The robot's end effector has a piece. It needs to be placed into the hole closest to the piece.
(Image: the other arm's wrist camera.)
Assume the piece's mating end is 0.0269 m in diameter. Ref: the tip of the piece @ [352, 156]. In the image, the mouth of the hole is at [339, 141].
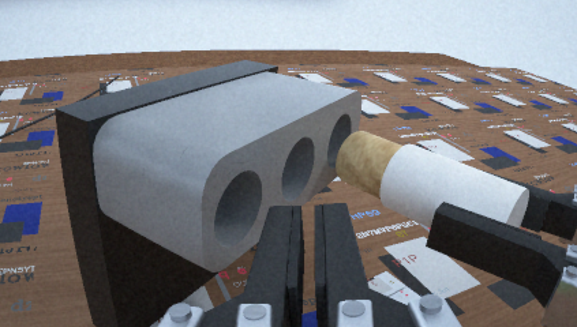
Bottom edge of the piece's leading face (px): [343, 179]
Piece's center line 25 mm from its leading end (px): [394, 173]
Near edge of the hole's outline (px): [330, 138]
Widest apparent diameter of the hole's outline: 56 px
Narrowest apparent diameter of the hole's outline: 19 px
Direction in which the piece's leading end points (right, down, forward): [-0.70, -0.30, 0.65]
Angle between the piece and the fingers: 10°
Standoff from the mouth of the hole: 6.5 mm
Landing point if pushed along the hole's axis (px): [341, 152]

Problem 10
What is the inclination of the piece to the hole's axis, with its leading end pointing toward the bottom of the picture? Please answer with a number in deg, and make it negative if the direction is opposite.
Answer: -6

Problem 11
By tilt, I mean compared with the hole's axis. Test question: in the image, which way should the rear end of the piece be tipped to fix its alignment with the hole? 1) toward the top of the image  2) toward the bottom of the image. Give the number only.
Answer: 1

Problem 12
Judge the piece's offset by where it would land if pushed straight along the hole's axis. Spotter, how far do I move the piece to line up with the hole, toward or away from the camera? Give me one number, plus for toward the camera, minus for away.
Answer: +6.1 mm

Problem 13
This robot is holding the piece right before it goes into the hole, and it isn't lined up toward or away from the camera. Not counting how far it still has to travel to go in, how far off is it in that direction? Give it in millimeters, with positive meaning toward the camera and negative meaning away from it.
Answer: -6.1 mm

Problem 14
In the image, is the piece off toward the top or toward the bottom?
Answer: Bottom

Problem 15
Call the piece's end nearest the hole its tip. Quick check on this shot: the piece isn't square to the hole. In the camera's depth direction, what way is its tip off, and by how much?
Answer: Away from the camera, 16°
